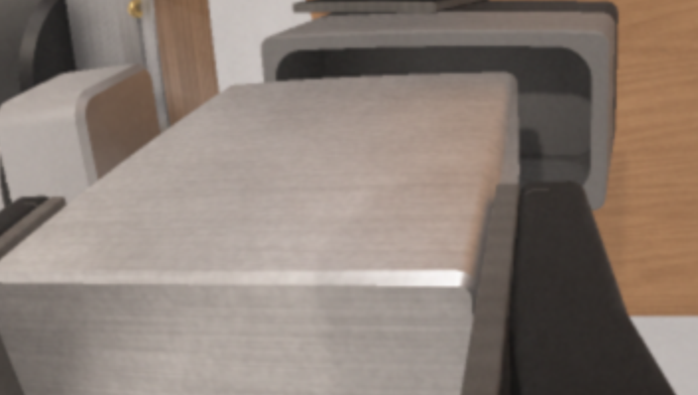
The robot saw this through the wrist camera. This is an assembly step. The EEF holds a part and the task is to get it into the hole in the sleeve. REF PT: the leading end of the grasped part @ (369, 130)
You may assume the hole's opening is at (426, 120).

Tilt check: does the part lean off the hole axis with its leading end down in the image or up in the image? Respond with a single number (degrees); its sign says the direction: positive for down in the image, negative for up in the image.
-1

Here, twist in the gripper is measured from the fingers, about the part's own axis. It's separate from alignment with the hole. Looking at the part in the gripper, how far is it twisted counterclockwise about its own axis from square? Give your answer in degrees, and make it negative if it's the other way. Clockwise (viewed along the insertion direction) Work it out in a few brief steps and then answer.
Across its leading end, its midline runs from (237, 136) to (513, 127)
Square in the fingers, that would run from (237, 136) to (513, 127)
So it's rolled about 0°
Answer: 0

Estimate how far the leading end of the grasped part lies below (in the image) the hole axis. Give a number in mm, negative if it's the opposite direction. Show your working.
Leading end at (369, 130), hole at (426, 120)
Gap along the axis ≈ 6.9 mm
Pushed straight in, it lands at (384, 118)
Its miss has a component of 1.8 px up in the image
Scale that way ≈ 6.21 px/mm
Offset = 1.8 / 6.21 = 0.3 mm
Answer: -0.3

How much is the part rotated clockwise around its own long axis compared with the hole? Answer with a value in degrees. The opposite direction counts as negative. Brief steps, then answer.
Across its leading end, its midline runs from (237, 136) to (513, 127)
Matched to the hole, that would run from (237, 136) to (513, 127)
So it's rolled about 0°
Answer: 0

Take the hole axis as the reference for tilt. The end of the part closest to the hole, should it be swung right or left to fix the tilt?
It should be swung right.

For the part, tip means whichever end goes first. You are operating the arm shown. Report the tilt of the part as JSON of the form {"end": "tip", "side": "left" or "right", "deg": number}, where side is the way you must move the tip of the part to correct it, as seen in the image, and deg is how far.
{"end": "tip", "side": "right", "deg": 7}

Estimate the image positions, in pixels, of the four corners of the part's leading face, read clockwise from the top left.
(230, 88), (512, 76), (514, 177), (245, 182)

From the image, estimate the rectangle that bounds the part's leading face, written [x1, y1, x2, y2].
[230, 76, 514, 182]

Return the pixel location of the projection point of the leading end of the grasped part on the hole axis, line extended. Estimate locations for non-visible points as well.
(413, 133)
